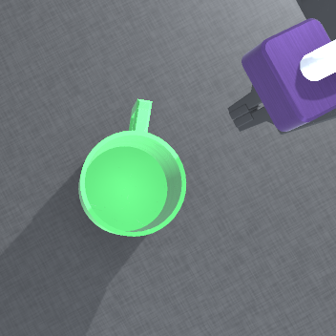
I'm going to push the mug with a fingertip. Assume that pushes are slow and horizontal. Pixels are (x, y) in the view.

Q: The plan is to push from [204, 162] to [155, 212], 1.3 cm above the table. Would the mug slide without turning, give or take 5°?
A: No.
